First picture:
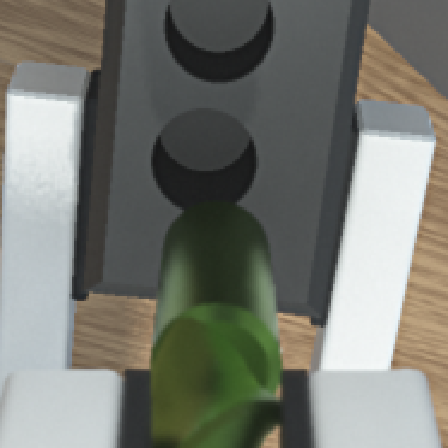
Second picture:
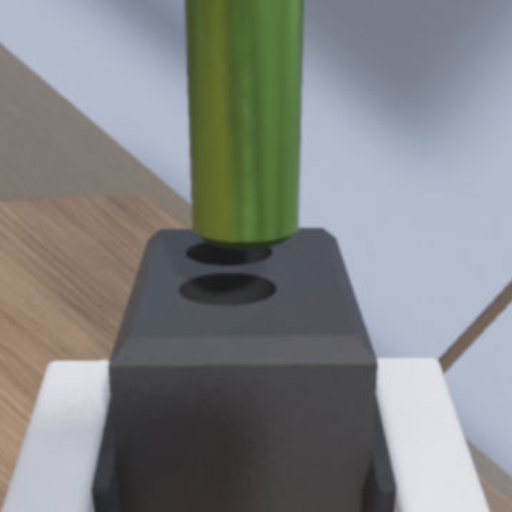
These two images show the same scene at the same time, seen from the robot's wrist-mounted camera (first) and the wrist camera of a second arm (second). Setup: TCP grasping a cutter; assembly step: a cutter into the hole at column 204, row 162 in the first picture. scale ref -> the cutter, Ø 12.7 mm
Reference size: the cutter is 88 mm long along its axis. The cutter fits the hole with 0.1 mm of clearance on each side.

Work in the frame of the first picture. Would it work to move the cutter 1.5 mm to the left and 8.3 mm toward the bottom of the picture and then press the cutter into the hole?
Not yet. That move goes the wrong way. Move the cutter 1.5 mm to the left and 8.3 mm toward the top of the picture. Then push it straight in.
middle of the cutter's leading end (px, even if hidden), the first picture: (215, 250)
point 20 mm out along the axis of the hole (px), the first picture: (203, 205)
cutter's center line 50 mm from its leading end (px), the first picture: (216, 414)
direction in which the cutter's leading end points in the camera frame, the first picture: [0.01, -0.43, 0.90]
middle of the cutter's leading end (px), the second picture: (245, 236)
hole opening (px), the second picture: (227, 288)
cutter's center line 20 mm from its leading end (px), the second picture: (244, 56)
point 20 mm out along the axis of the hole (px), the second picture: (225, 131)
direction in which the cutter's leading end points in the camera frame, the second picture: [0.01, 0.88, 0.47]
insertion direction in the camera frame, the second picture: [0.01, 0.88, 0.47]
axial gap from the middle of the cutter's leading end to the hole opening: 9.3 mm
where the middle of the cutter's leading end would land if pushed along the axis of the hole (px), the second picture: (245, 310)
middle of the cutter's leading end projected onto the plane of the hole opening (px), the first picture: (215, 228)

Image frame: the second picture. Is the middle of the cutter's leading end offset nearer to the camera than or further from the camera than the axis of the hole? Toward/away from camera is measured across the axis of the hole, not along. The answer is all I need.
nearer
